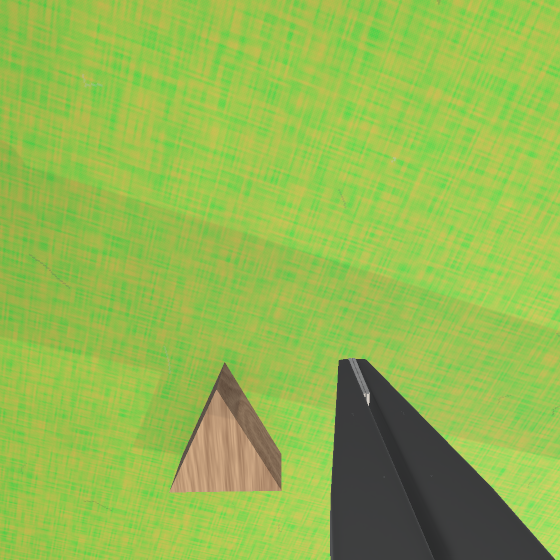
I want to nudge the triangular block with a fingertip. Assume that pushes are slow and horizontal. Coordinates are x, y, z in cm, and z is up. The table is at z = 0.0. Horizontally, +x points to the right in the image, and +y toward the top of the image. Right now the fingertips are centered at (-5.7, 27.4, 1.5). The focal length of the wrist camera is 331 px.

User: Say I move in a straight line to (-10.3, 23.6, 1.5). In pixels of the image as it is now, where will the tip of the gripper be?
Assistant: (230, 448)

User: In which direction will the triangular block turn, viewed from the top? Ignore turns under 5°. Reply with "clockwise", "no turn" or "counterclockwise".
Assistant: no turn
